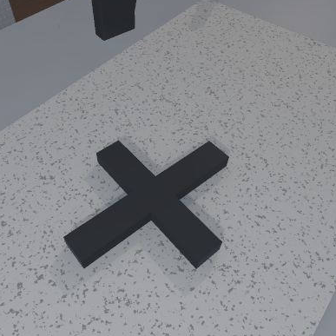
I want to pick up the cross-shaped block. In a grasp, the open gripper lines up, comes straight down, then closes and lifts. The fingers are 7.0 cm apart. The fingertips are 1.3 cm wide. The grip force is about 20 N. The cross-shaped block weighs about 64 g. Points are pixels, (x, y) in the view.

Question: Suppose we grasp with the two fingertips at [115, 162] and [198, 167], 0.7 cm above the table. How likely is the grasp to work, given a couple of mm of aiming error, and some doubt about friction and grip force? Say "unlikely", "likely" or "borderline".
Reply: unlikely
